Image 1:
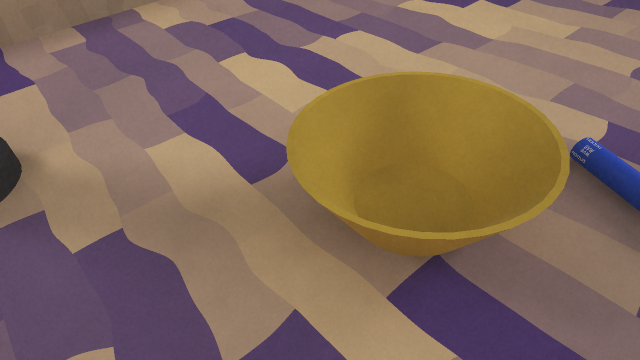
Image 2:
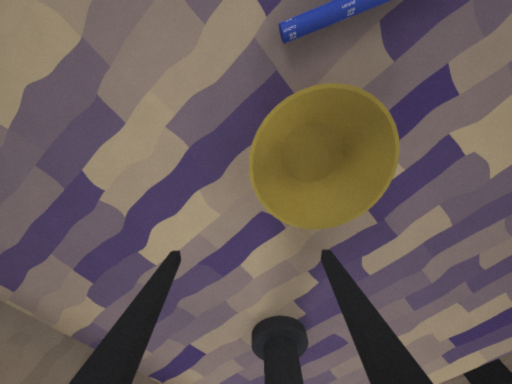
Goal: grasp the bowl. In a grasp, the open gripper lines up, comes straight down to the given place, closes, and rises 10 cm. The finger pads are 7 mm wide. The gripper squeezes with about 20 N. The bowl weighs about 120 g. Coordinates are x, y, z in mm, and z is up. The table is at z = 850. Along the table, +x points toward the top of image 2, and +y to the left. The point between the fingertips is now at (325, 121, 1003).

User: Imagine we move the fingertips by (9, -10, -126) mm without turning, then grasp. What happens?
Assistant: It swings in the fingers, since they grip too far from its center of mass.

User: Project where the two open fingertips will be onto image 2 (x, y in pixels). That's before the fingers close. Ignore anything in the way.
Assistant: (224, 166) and (296, 166)

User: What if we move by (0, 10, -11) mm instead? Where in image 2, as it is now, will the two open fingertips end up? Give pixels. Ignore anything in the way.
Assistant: (168, 242) and (298, 242)

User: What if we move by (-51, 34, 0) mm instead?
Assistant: (134, 323) and (256, 322)
